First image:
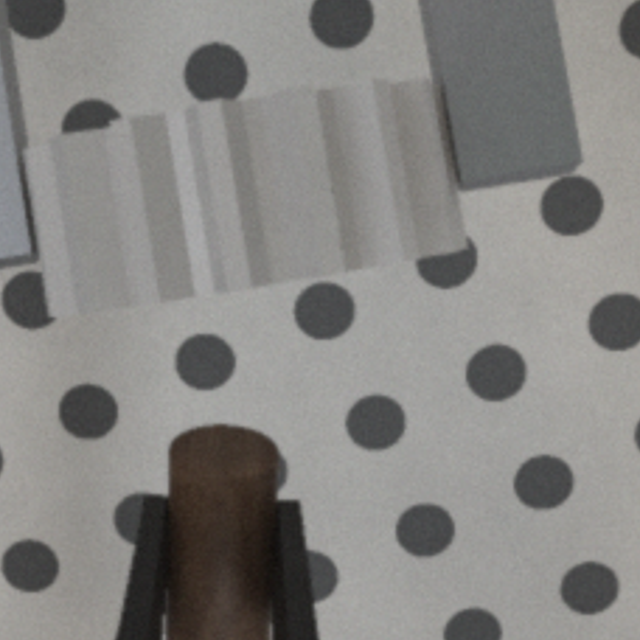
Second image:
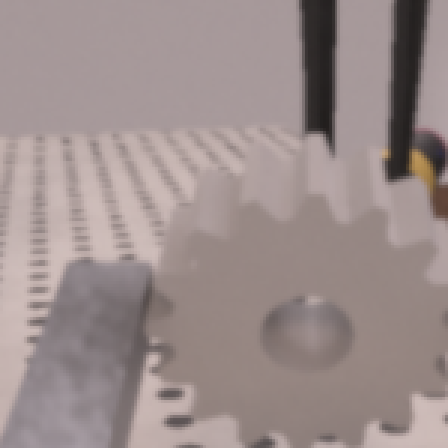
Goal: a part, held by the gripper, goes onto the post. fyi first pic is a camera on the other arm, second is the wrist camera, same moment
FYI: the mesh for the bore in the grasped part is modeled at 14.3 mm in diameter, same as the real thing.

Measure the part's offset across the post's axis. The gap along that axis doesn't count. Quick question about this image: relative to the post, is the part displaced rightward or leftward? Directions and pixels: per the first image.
It's displaced rightward.

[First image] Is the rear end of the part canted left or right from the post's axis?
left

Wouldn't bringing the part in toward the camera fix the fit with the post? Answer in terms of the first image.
Yes

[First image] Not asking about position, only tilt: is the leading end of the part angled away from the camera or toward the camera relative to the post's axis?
toward

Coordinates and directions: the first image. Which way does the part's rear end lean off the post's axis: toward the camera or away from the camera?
away
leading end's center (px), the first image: [256, 282]
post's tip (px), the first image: [224, 450]
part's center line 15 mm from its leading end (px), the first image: [234, 154]
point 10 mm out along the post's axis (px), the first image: [226, 374]
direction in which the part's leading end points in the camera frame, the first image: [0.16, 0.98, -0.06]
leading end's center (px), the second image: [307, 267]
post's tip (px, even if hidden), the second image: [346, 239]
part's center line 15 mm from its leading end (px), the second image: [307, 321]
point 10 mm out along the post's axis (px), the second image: [337, 249]
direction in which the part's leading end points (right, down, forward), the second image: [0.00, -0.56, 0.83]
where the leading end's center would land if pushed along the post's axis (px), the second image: [329, 245]
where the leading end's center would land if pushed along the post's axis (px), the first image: [250, 446]
